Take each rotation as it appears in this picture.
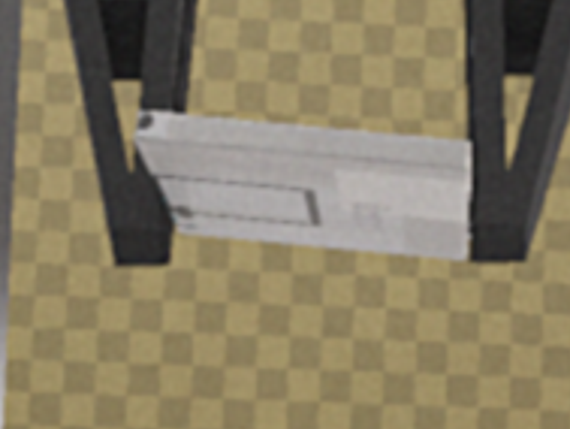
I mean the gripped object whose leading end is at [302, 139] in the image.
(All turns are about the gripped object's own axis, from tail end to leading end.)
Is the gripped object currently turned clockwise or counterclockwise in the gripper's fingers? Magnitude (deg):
6° clockwise
